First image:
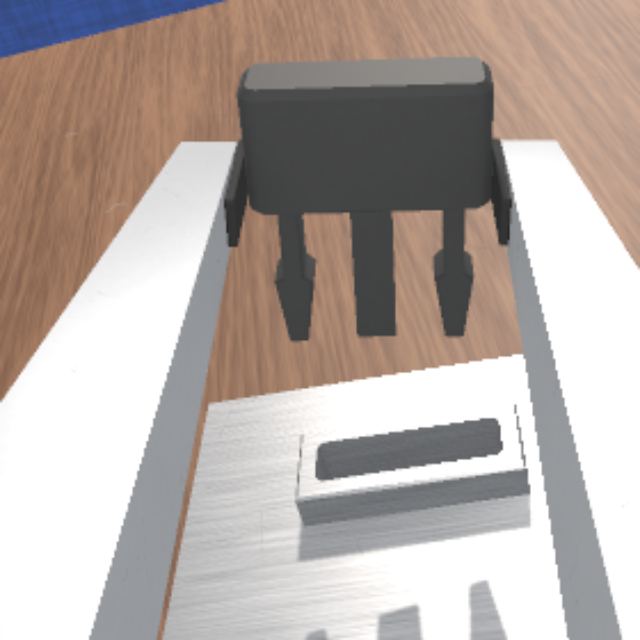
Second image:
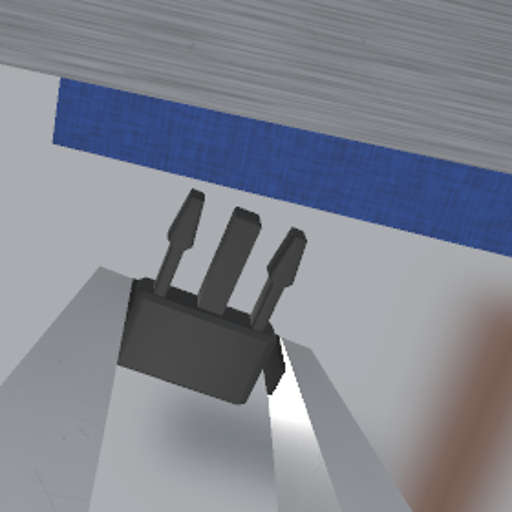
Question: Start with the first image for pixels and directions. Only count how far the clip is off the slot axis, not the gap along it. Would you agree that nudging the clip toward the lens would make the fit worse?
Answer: No
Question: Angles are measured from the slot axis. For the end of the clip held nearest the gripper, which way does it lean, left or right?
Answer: right
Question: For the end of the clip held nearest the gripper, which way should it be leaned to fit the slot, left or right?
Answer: left
